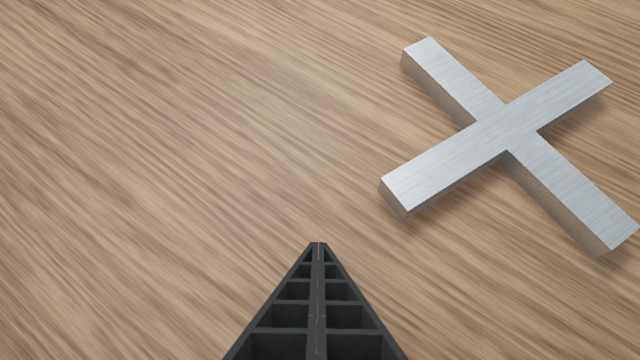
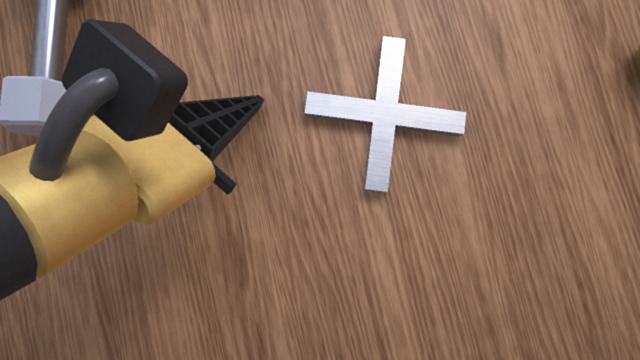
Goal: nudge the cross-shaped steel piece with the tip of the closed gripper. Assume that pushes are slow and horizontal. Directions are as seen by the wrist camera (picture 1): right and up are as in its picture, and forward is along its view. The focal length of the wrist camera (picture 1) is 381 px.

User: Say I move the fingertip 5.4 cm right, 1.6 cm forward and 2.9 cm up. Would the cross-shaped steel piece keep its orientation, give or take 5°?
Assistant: Yes.
